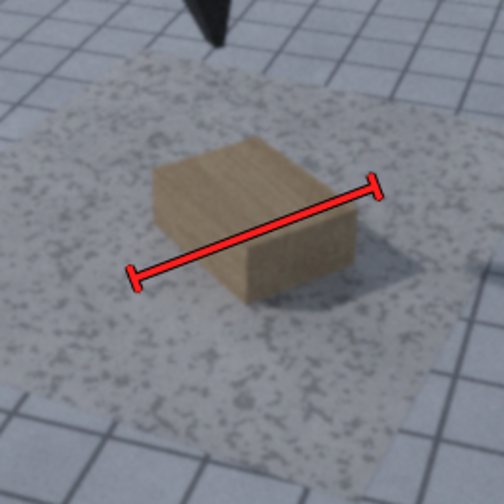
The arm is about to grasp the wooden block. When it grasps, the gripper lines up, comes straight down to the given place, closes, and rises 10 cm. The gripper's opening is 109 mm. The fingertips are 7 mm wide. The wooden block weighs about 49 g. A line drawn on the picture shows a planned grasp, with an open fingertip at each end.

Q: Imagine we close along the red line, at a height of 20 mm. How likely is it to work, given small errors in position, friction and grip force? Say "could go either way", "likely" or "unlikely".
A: likely
